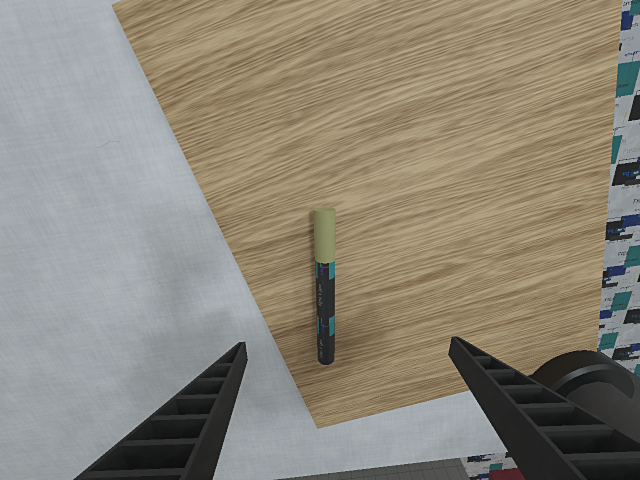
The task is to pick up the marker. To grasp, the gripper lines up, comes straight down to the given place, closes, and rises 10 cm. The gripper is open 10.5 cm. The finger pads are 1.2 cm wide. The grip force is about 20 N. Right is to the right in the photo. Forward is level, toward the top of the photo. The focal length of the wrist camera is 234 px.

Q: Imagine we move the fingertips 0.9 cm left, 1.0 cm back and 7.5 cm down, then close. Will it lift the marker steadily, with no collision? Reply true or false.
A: true
